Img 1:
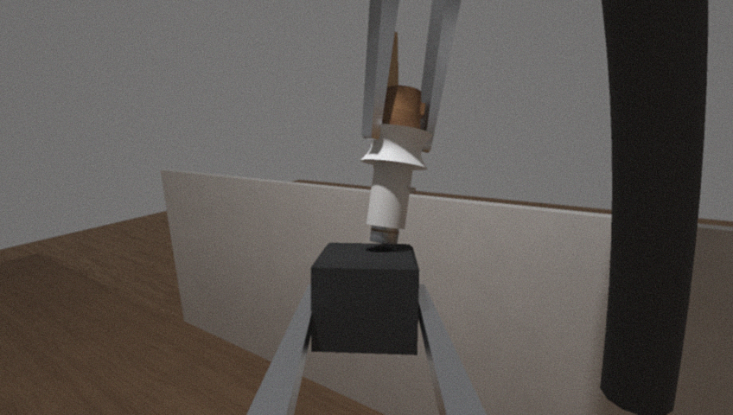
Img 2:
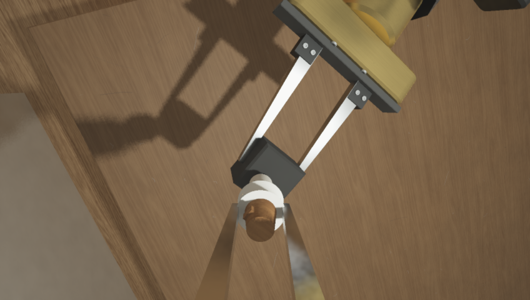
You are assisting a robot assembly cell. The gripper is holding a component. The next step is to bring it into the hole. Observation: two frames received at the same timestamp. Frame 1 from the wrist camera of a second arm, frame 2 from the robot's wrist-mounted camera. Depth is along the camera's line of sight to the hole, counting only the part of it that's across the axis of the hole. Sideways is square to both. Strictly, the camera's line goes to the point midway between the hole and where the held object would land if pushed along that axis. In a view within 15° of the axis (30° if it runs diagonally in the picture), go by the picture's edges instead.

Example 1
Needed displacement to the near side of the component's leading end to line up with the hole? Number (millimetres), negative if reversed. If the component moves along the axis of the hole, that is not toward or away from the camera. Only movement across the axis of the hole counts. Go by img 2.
-1.6
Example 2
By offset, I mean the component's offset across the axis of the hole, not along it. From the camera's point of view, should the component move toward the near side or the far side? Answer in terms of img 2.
Toward the far side.
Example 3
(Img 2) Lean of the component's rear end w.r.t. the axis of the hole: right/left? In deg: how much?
left, 9°
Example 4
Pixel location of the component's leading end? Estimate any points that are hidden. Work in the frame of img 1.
(383, 242)
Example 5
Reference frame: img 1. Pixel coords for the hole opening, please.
(380, 249)
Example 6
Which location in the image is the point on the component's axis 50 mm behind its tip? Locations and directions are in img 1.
(399, 124)
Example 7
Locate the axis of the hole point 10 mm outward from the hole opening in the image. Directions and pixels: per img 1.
(380, 225)
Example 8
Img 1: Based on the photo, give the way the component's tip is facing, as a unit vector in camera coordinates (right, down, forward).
[-0.13, 0.99, 0.00]
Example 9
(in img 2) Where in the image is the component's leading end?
(260, 180)
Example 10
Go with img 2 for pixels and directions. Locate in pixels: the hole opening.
(260, 181)
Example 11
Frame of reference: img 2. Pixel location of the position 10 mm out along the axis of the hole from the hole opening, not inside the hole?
(262, 186)
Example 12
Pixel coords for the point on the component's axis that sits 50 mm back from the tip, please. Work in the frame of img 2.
(260, 215)
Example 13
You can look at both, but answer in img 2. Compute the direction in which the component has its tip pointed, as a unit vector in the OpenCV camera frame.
[-0.01, -0.29, 0.96]
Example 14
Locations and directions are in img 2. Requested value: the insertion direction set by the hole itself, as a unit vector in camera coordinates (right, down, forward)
[-0.18, -0.28, 0.94]
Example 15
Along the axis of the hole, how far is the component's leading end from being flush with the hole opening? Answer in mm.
3.1 mm
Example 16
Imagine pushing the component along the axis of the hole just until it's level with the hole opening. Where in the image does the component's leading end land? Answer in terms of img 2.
(260, 179)
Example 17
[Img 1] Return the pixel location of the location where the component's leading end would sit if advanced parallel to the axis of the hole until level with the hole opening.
(383, 249)
